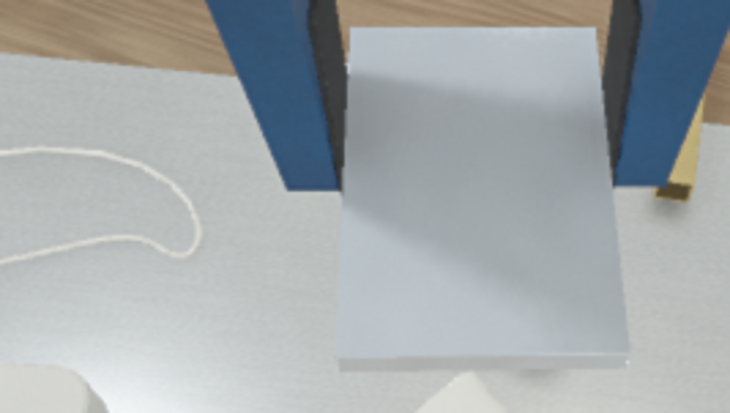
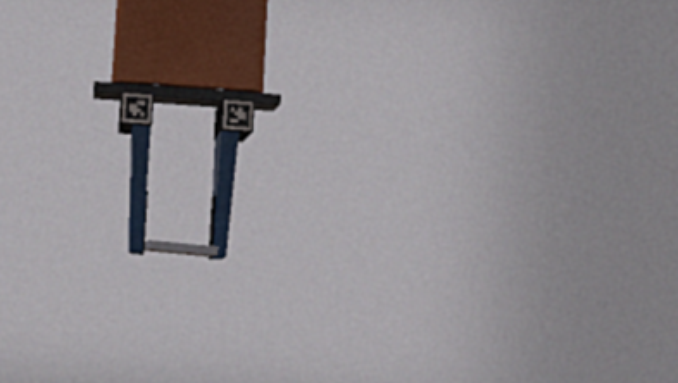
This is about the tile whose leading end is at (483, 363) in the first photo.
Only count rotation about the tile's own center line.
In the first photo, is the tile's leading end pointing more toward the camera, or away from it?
toward
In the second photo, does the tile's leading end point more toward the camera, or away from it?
toward
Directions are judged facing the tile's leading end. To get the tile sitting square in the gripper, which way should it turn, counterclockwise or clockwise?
counterclockwise
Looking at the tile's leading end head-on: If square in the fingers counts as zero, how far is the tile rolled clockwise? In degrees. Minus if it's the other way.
2
